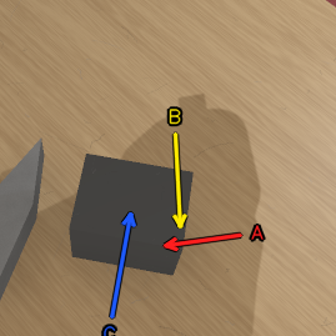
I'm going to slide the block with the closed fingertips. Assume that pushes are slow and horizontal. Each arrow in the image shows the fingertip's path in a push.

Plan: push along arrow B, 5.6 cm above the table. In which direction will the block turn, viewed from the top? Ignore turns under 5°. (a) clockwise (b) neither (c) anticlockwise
a

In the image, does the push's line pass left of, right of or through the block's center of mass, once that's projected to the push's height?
Right of it

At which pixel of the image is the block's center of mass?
(130, 216)

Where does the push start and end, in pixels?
From (175, 134) to (180, 225)
